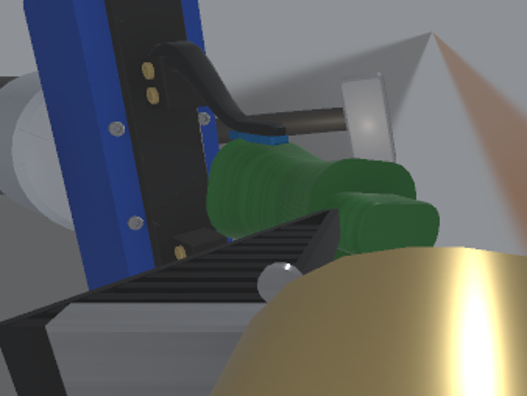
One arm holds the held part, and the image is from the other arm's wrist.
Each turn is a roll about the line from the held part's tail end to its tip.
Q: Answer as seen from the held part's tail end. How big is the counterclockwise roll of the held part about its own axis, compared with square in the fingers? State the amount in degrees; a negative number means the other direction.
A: 14
